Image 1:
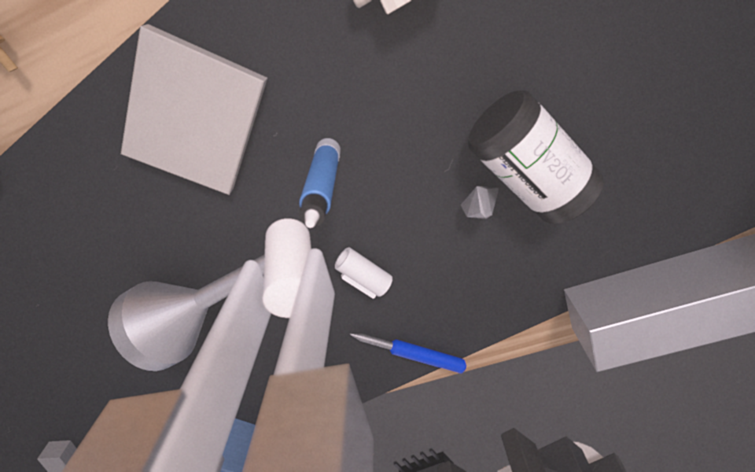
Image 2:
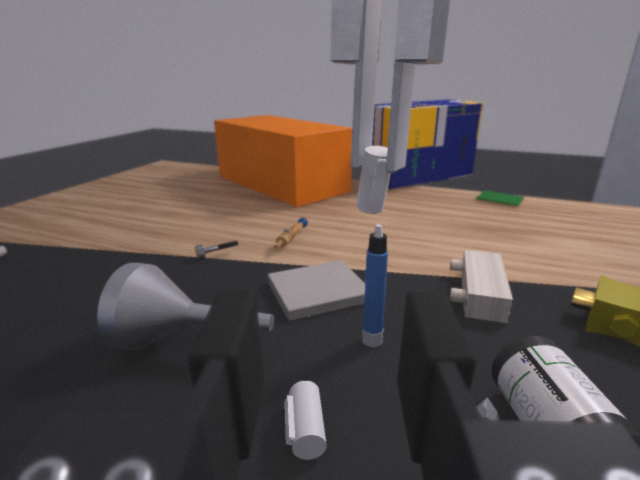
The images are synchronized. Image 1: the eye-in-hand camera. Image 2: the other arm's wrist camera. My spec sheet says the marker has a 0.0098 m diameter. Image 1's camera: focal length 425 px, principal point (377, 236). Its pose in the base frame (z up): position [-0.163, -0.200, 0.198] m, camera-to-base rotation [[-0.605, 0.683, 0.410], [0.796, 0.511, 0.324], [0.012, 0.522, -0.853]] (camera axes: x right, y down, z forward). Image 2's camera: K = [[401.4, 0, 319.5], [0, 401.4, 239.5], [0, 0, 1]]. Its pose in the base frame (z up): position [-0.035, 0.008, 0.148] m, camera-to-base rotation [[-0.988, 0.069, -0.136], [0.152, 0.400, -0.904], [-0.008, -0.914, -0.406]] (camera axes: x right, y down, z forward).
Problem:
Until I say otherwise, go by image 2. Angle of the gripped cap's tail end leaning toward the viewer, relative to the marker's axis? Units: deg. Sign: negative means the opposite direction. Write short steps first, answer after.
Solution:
If it were straight, the gripped cap would be seen about 71° from end-on
It's seen about 63° from end-on
Its tail end leans 71 - 63 = 8° toward the viewer, so its leading end points away from the viewer
=> 8
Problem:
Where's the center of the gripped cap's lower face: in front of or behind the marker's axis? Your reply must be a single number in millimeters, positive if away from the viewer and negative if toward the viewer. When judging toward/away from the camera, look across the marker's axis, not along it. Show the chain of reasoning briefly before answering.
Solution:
Image 2: leading end at (369, 207), marker at (378, 225)
Image 1: leading end at (287, 236), marker at (310, 223)
Let g be the gap along the axis, d the offset away from image 2's camera, and s the offset to the right in image 2
s ≈ -5.0 mm
In image 2 it looks 8.9 mm out along the axis: 0.93 g + 0.37 d = 8.9
In image 1 it looks -5.9 mm across the axis (right is positive): -0.79 d + 0.61 s = -5.9
Solving: g = 8.1 mm, d = 3.6 mm
=> 3.6
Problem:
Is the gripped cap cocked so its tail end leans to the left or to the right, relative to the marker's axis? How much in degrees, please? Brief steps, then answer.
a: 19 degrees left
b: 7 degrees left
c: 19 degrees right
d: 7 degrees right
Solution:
Leading end at (369, 207)
20 mm back along its center line: (376, 170)
If it were straight, that would be at (371, 168)
The difference has a component of 5.0 px to the right
At about 2.09 px/mm, that's 5.0 / 2.09 = 2.4 mm
Its tail end leans asin(2.4 / 20) = 7° that way, so its leading end points to the left
=> d
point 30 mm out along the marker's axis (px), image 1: (296, 277)
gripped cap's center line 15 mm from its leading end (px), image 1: (288, 264)
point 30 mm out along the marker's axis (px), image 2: (382, 166)
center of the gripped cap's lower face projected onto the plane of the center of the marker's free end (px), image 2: (368, 222)
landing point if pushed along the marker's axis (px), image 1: (291, 224)
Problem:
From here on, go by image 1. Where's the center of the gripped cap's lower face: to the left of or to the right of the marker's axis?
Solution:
left
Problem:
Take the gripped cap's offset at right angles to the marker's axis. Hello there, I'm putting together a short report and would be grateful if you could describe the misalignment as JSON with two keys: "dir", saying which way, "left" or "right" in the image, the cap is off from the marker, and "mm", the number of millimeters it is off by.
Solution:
{"dir": "left", "mm": 5.8}
